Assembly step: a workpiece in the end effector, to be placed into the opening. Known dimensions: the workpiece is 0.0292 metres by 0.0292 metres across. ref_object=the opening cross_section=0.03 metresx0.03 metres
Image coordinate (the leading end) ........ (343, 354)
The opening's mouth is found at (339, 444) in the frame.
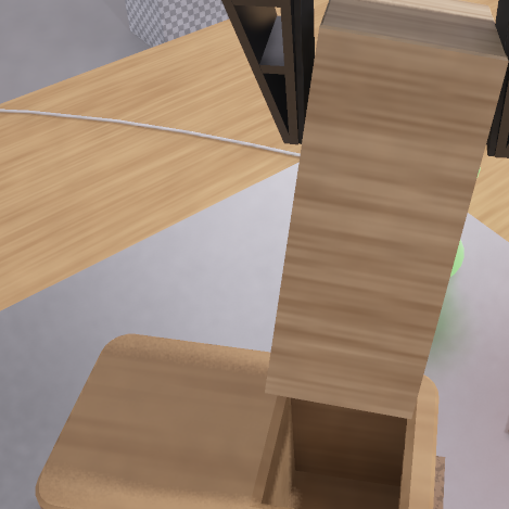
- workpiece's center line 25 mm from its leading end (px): (363, 260)
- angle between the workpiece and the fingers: 14 degrees
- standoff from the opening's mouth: 27.5 mm
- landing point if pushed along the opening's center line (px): (342, 426)
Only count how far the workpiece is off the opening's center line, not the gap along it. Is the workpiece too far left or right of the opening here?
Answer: right
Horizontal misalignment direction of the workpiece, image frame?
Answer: right
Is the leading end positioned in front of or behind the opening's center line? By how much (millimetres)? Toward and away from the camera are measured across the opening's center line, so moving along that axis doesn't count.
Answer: 4.3 mm behind
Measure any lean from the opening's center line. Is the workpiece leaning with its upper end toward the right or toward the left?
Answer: Its upper end is leaning toward the right.
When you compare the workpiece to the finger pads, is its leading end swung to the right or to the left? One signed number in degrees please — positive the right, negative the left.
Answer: -8
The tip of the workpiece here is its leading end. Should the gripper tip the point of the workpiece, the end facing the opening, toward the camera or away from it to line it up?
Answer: Away from it
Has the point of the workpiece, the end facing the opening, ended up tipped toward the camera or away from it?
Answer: Toward the camera
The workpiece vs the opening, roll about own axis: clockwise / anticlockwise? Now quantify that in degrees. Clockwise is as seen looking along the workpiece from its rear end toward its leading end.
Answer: 3 degrees anticlockwise
